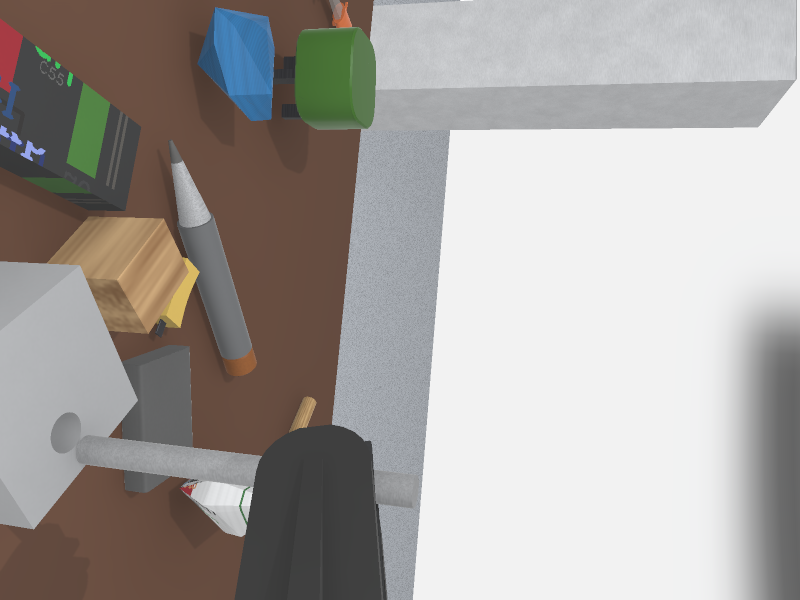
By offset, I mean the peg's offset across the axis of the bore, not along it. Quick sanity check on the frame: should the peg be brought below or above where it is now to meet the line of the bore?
Above
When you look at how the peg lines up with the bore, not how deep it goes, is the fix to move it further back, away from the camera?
No
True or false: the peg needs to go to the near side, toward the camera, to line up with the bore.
True
